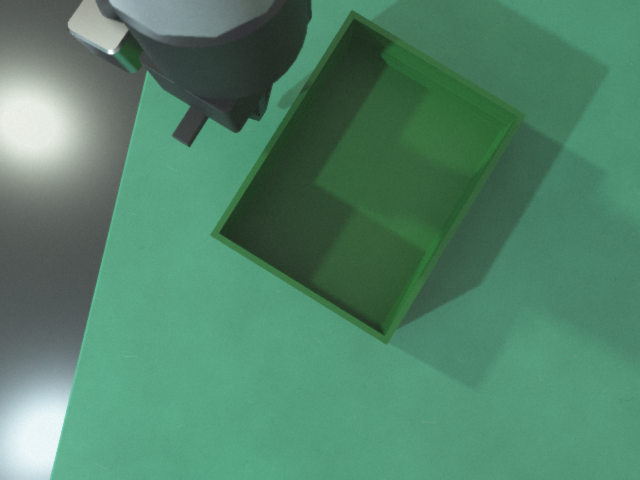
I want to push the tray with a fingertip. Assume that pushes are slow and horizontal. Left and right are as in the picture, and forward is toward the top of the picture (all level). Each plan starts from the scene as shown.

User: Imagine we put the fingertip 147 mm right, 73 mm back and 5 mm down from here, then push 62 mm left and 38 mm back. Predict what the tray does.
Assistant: It slides, and turns clockwise by about 15° (seen from above).

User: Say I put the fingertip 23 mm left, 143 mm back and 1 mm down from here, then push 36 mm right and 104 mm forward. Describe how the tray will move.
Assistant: It slides, and turns clockwise by about 25° (seen from above).

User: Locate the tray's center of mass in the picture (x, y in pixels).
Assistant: (365, 181)

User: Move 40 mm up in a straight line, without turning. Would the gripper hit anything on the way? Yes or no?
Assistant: No

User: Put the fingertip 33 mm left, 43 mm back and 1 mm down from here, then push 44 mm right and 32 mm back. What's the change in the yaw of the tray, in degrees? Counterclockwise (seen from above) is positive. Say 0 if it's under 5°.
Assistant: 13
